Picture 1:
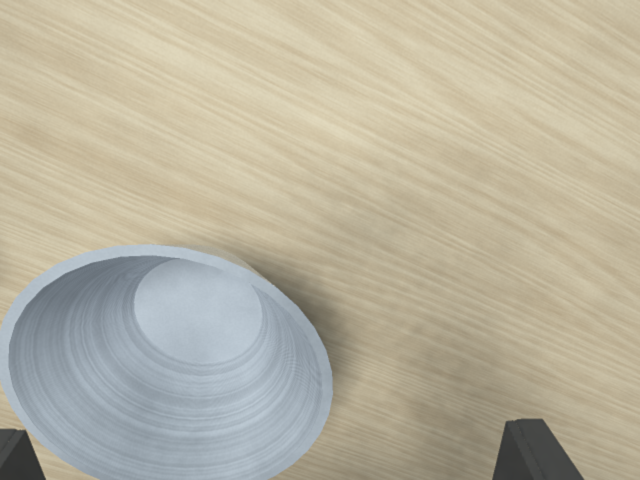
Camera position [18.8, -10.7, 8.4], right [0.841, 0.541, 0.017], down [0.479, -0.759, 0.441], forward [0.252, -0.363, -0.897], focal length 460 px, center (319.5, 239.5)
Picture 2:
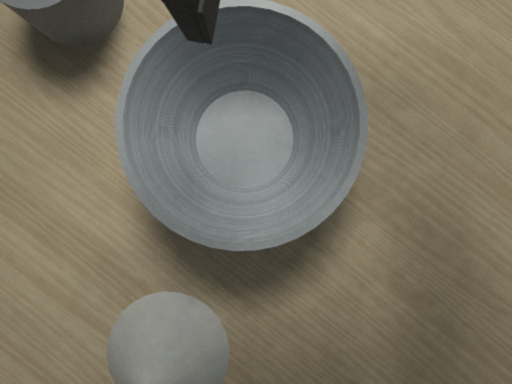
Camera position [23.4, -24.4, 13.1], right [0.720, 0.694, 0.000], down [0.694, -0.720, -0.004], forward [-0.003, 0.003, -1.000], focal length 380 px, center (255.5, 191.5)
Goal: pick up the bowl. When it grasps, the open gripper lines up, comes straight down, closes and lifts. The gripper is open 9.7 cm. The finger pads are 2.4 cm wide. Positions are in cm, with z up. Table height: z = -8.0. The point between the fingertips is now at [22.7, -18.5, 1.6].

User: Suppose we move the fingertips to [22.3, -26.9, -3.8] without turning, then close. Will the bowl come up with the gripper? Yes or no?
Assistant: No

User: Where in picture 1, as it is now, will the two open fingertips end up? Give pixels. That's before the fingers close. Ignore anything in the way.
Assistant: [35, 466] and [289, 461]

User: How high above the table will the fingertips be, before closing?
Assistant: 4.2 cm

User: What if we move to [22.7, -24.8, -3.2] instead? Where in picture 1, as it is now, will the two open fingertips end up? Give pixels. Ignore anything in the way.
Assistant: [57, 449] and [328, 443]

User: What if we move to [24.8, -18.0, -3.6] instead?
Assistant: [195, 339] and [494, 334]
